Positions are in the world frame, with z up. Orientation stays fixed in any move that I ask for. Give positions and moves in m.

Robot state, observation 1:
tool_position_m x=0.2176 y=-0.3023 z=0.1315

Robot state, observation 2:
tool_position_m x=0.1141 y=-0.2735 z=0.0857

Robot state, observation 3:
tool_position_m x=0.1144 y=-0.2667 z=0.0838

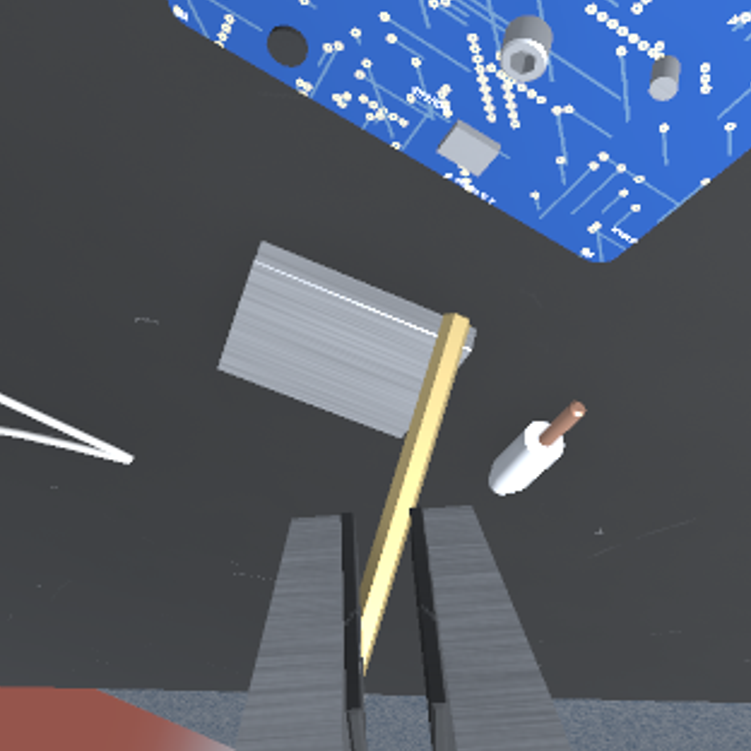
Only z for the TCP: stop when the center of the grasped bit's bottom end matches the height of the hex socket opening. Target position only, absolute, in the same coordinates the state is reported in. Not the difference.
x=0.1144 y=-0.2667 z=0.0369
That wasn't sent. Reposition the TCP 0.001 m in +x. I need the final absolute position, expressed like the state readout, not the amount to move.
x=0.1154 y=-0.2667 z=0.0838
